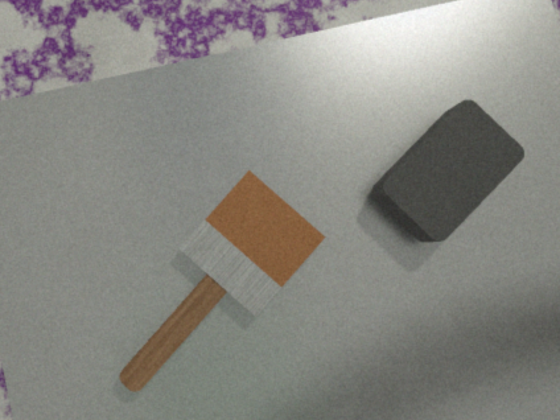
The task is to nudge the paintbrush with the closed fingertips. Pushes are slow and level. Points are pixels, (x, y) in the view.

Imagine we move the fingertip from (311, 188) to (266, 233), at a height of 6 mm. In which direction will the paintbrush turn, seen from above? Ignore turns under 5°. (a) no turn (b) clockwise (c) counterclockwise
a
